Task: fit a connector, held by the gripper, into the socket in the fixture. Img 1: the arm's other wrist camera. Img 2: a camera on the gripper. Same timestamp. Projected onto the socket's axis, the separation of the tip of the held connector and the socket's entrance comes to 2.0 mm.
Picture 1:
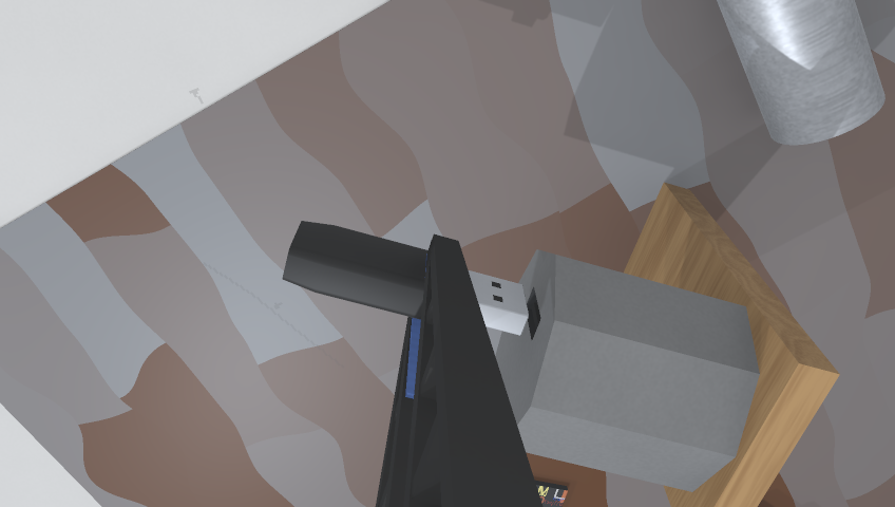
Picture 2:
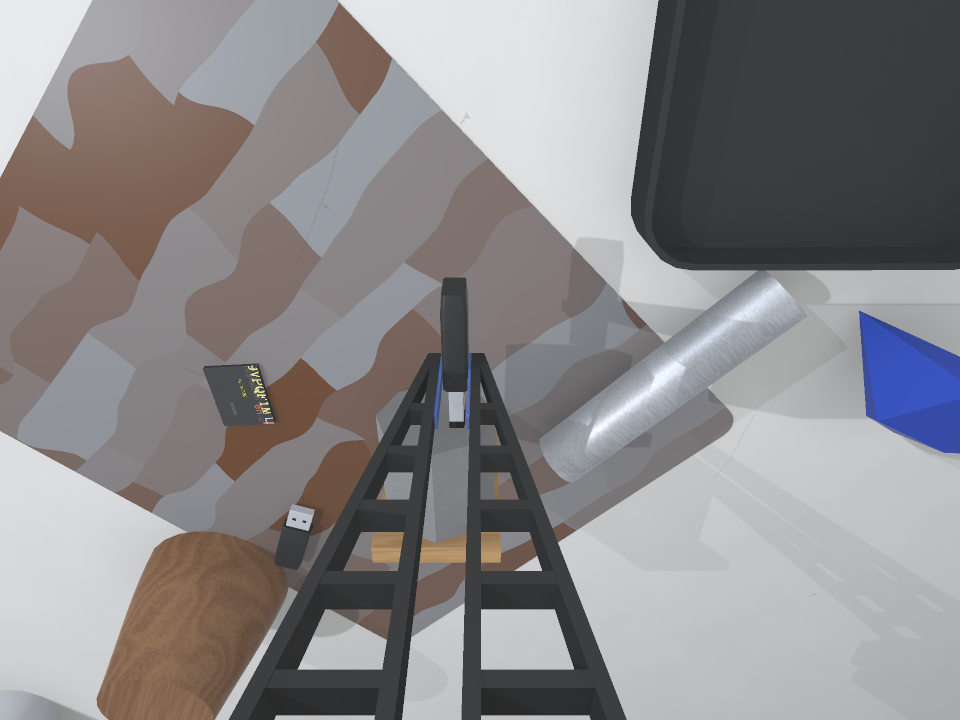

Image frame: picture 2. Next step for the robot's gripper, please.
It's lined up and straight, so guide it straight in.
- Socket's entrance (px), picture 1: [532, 312]
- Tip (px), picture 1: [522, 309]
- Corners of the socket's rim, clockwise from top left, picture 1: [533, 285], [541, 318], [531, 341], [525, 307]
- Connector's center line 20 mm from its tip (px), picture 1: [418, 282]
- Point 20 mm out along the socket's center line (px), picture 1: [429, 285]
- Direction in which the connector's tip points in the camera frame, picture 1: [0.96, 0.26, 0.12]
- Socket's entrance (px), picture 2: [457, 416]
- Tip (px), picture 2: [457, 410]
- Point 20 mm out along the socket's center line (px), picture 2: [455, 363]
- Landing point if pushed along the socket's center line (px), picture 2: [457, 415]
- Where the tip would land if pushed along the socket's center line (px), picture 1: [532, 312]
